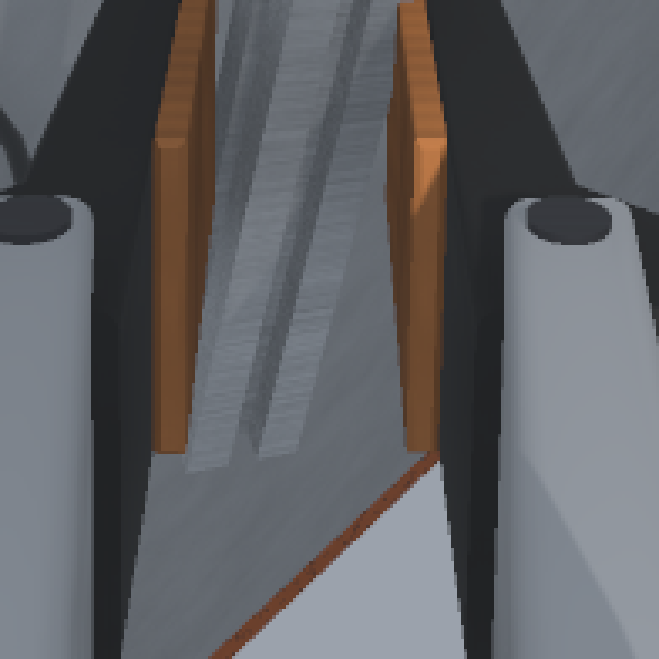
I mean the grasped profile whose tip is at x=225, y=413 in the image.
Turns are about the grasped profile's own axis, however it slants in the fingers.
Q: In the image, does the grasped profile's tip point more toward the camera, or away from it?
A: Away
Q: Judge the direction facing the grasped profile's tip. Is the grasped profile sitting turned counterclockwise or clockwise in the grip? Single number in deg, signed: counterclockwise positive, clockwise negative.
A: -19
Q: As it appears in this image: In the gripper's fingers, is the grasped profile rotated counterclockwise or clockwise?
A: Counterclockwise
